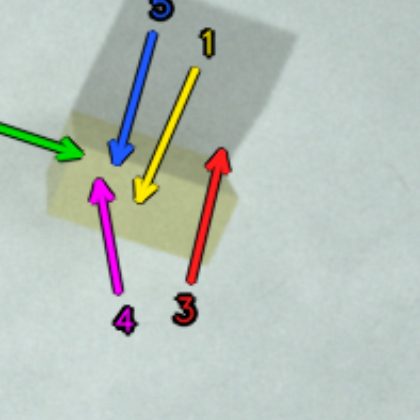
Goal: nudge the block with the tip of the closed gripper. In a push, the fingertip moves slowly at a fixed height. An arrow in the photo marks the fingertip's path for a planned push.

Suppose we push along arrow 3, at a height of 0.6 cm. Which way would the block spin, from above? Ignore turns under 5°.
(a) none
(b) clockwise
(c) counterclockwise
c
